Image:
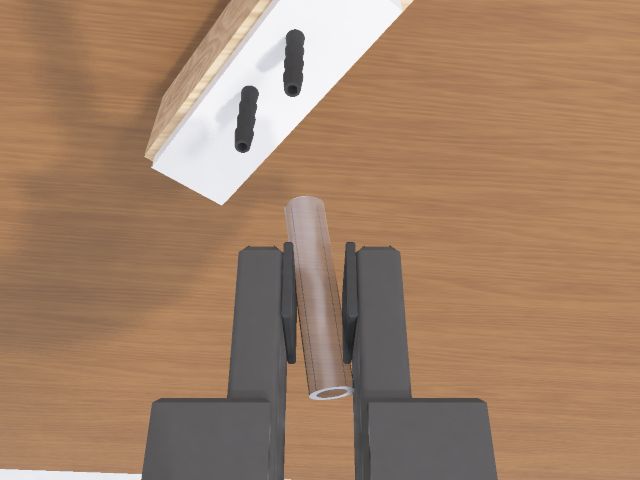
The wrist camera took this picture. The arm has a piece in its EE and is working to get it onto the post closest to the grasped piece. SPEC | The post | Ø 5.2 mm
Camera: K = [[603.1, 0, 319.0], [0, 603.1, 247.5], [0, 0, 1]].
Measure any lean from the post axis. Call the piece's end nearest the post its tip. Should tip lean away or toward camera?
away

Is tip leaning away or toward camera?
toward

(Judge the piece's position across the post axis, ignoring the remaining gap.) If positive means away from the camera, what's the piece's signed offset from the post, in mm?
+6 mm

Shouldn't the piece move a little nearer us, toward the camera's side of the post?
Yes

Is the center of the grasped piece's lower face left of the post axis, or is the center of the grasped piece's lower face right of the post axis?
right

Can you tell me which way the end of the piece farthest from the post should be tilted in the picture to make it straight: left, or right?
Left

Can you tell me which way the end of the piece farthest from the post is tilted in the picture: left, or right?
Right

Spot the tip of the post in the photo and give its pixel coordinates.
(292, 89)

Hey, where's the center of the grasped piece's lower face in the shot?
(304, 205)

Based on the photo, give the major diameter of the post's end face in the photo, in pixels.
17

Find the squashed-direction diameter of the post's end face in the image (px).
15

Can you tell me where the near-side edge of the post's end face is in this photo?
(292, 82)

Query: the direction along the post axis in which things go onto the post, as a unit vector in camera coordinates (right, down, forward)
[0.00, -0.73, 0.68]

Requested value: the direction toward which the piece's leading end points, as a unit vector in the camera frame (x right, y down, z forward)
[-0.14, -0.88, 0.46]

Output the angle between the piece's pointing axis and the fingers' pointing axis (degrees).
8.4

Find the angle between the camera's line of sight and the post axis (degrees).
32.2

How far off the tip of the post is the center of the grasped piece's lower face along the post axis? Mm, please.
35 mm

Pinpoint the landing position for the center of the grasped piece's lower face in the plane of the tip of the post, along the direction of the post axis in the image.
(306, 111)
